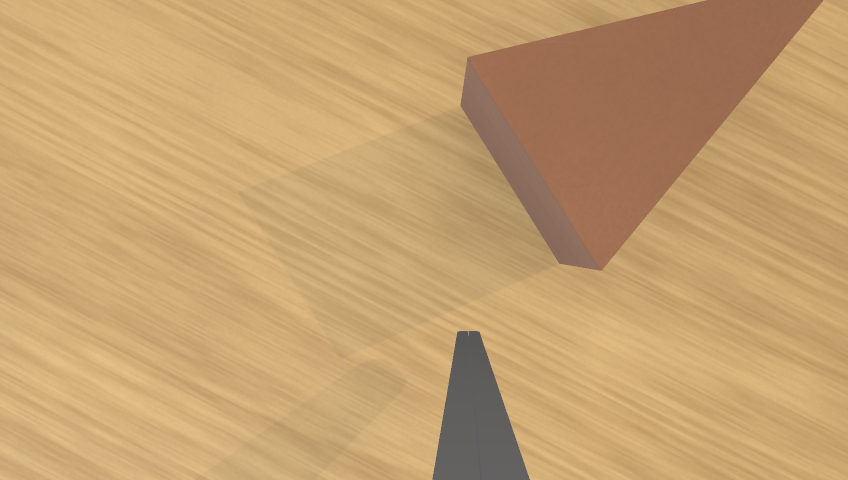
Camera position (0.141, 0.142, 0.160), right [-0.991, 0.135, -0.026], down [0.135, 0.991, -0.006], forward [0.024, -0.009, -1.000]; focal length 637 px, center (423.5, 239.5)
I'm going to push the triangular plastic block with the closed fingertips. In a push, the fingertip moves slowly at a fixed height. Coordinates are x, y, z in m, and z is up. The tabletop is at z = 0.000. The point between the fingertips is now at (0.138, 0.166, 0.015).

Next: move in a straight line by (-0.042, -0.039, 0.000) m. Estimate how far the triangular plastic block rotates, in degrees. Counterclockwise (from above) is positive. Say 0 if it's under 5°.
22
